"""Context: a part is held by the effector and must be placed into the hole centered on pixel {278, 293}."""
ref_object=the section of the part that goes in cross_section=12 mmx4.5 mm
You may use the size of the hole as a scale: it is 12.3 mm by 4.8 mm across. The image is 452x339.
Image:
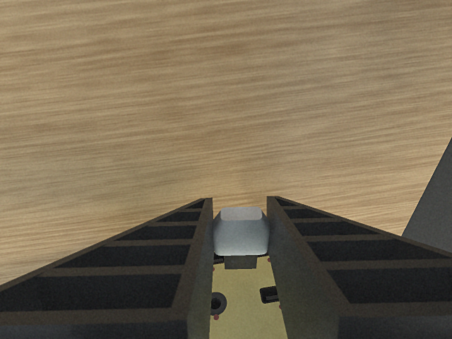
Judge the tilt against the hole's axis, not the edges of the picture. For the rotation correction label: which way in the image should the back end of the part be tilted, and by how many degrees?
Left, 5°
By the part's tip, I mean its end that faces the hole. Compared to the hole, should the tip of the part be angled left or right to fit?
Right.
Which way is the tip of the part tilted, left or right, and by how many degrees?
Left, 5 degrees
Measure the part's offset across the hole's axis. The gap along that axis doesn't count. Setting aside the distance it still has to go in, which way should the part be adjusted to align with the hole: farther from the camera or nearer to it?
Nearer
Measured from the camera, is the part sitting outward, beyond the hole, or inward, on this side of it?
Outward
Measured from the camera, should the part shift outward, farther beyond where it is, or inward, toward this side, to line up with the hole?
Inward
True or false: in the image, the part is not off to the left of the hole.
False
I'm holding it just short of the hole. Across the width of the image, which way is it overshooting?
To the left.
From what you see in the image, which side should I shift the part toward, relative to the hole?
The right
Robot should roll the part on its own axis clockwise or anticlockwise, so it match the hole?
anticlockwise
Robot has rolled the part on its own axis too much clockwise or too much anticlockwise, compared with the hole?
clockwise
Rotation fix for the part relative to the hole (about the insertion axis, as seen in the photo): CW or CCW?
CCW
